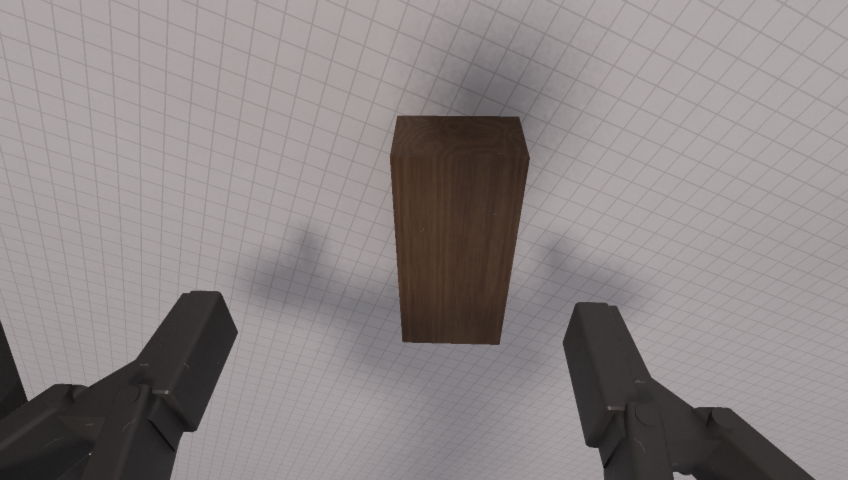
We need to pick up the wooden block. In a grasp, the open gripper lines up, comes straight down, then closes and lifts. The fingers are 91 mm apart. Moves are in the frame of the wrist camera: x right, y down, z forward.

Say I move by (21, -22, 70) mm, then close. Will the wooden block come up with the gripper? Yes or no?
Yes

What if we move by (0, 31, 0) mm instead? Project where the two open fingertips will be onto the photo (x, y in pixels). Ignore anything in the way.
(231, 426) and (568, 439)

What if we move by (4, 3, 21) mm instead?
(271, 312) and (560, 321)

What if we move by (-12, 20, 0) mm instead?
(185, 387) and (521, 399)

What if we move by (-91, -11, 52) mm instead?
(51, 263) and (284, 270)

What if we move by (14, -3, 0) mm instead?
(281, 302) and (619, 312)

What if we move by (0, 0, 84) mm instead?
(308, 283) and (509, 289)

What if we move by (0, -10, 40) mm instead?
(277, 267) and (532, 274)

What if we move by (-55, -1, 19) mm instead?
(82, 298) and (371, 307)
